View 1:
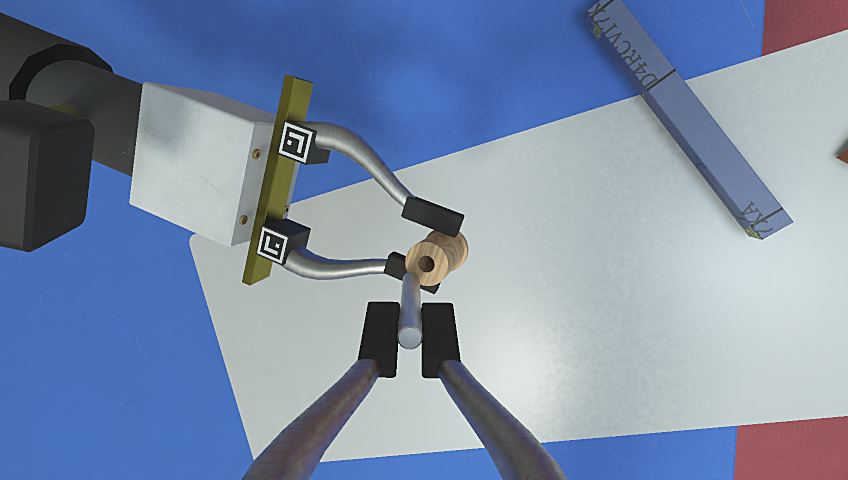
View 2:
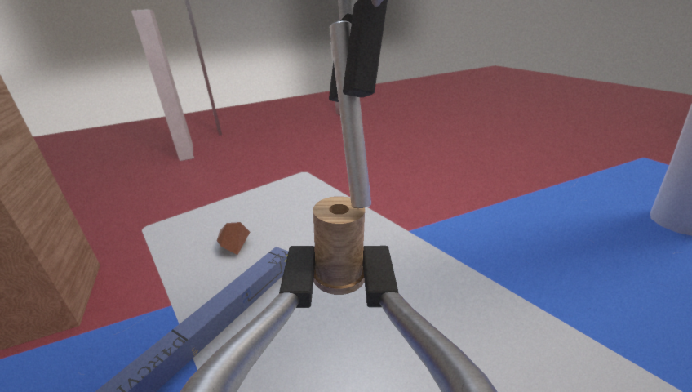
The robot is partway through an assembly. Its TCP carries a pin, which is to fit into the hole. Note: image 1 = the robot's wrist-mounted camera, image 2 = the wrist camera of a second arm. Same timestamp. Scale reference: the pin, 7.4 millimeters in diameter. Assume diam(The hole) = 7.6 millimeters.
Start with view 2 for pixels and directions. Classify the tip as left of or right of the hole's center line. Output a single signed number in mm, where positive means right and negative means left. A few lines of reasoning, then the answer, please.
Tip at (361, 206), hole at (339, 209)
Gap along the axis ≈ 3.3 mm
Pushed straight in, it lands at (361, 213)
Its miss has a component of 22.3 px right
Scale that way ≈ 2.66 px/mm
Offset = 22.3 / 2.66 = 8.4 mm
Answer: 8.4
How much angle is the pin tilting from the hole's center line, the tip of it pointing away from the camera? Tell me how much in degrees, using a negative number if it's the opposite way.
-18
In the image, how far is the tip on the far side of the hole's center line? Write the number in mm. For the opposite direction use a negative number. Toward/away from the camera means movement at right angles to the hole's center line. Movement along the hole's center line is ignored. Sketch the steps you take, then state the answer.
View 2: tip at (361, 206), hole at (339, 209)
View 1: tip at (411, 279), hole at (426, 264)
Let g be the gap along the axis, d the offset away from view 2's camera, and s the offset to the right in view 2
s ≈ 8.4 mm
In view 2 it looks 1.1 mm out along the axis: 0.85 g + 0.52 d - 0.02 s = 1.1
In view 1 it looks 1.3 mm across the axis (down is positive): 0.88 d + 0.48 s = 1.3
Solving: g = 3.4 mm, d = -3.1 mm
Answer: -3.1
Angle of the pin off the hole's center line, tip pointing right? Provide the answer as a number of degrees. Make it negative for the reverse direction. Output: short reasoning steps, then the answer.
Tip at (361, 206)
50 mm back along its center line: (344, 63)
If it were straight, that would be at (367, 61)
The difference has a component of 21.8 px left
At about 3.15 px/mm, that's 21.8 / 3.15 = 6.9 mm
Its rear end leans asin(6.9 / 50) = 8° that way, so its tip points right
Answer: 8
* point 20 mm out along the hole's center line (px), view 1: (410, 276)
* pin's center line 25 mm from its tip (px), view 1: (410, 297)
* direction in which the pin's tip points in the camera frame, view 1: [-0.02, -0.18, 0.98]
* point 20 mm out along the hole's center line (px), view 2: (339, 160)
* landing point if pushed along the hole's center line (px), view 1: (413, 277)
